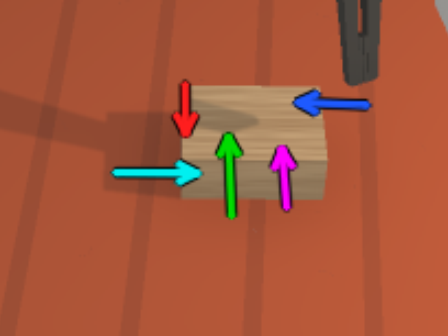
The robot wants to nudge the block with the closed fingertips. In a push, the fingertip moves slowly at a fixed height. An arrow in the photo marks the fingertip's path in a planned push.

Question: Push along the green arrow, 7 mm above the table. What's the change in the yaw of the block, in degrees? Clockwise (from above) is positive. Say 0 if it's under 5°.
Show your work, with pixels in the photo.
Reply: The push goes from (231, 215) to (228, 136).
In the photo, it goes mostly up.
The center of mass is at (251, 141). Projected to the push's height, it's at (250, 151).
The push's line passes left of the center of mass.
Pushing up, left of the center of mass, turns it clockwise.
Answer: 36
